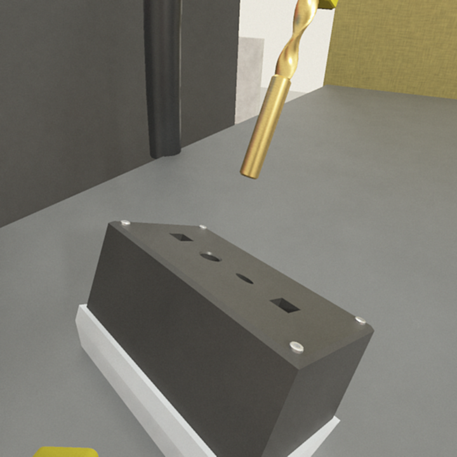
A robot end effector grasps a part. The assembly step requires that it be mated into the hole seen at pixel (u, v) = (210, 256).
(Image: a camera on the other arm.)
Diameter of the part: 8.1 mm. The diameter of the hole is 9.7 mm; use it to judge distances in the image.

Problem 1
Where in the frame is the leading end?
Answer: [248, 176]

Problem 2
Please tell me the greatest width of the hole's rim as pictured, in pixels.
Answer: 21

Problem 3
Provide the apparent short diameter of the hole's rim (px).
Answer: 6

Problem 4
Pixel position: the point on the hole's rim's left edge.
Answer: [200, 252]

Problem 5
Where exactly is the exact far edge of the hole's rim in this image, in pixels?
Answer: [211, 253]

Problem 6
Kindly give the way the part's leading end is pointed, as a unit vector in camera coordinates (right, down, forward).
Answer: [-0.32, 0.92, 0.23]

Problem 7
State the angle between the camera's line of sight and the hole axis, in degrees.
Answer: 72

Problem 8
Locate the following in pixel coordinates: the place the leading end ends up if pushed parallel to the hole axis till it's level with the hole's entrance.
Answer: [216, 267]

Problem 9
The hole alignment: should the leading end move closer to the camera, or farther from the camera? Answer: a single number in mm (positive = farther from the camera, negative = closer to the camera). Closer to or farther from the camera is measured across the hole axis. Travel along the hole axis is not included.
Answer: 12.2

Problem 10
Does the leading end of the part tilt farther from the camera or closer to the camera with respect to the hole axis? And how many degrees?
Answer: 0°
